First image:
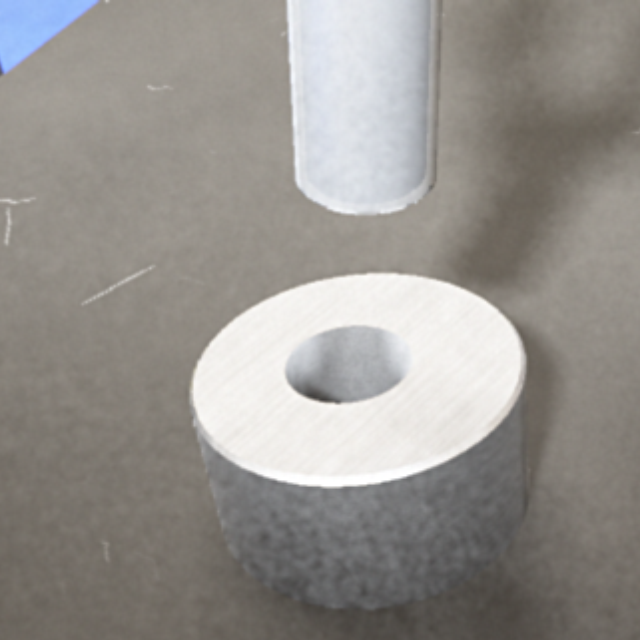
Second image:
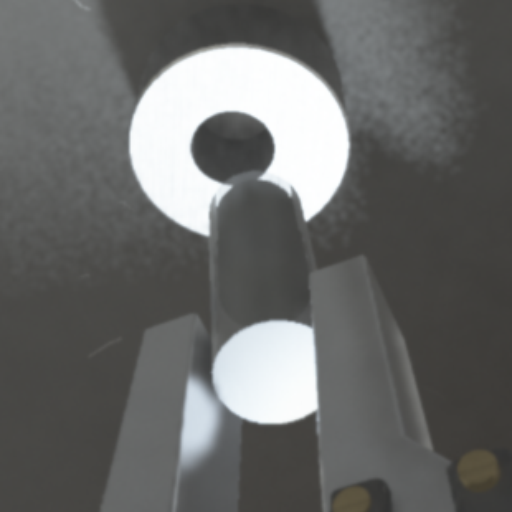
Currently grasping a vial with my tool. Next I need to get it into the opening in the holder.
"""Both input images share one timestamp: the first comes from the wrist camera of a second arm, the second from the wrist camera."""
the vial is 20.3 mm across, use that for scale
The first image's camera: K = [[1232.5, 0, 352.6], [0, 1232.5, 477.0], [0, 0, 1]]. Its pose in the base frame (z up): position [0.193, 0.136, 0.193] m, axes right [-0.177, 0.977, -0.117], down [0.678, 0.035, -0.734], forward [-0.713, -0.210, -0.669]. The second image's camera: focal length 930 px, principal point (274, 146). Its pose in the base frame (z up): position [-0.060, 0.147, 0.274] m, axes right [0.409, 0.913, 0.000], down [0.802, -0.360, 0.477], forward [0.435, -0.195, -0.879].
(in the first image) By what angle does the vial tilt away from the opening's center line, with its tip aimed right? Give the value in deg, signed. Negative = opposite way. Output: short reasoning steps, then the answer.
Tip at (366, 182)
20 mm back along its center line: (365, 47)
If it were straight, that would be at (350, 49)
The difference has a component of 15.6 px right
At about 7.44 px/mm, that's 15.6 / 7.44 = 2.1 mm
Its tail end leans asin(2.1 / 20) = 6° that way, so its tip points left
Final answer: -6
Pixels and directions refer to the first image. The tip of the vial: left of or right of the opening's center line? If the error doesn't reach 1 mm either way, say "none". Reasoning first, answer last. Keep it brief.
Tip at (366, 182), opening at (348, 363)
Gap along the axis ≈ 33.2 mm
Pushed straight in, it lands at (388, 364)
Its miss has a component of 40.1 px right
Scale that way ≈ 6.1 px/mm
Offset = 40.1 / 6.1 = 6.6 mm
Final answer: right
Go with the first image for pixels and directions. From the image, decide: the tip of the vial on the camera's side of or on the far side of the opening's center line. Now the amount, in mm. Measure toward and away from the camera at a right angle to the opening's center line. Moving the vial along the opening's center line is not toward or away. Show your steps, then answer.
The first image: tip at (366, 182), opening at (348, 363)
The second image: tip at (255, 211), opening at (232, 148)
Let g be the gap along the axis, d the offset away from the first image's camera, and s the offset to the right in the first image
s ≈ 6.6 mm
In the first image it looks 25.4 mm out along the axis: 0.8 g + 0.6 d - 0.01 s = 25.4
In the second image it looks 13.1 mm out along the axis: 0.48 g - 0.63 d - 0.61 s = 13.1
Solving: g = 33.2 mm, d = -1.9 mm
Final answer: 1.9 mm to the camera's side
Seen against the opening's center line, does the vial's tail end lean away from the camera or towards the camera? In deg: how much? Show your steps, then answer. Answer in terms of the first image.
Tip at (366, 182)
20 mm back along its center line: (365, 47)
If it were straight, that would be at (350, 49)
The difference has a component of 0.4 px away from the camera
At about 3.07 px/mm, that's 0.4 / 3.07 = 0.1 mm
Its tail end leans asin(0.1 / 20) = 0° that way
Final answer: 0 degrees
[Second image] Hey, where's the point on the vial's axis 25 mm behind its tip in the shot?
(263, 273)
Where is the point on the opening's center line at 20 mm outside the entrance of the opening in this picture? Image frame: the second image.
(229, 190)
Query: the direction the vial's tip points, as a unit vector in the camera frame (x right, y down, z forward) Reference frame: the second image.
[-0.08, -0.41, 0.91]
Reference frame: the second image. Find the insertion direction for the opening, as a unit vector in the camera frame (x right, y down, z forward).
[0.00, -0.48, 0.88]
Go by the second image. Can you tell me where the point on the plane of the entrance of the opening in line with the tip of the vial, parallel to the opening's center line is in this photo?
(258, 139)
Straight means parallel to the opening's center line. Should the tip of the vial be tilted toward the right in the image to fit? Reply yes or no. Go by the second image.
yes
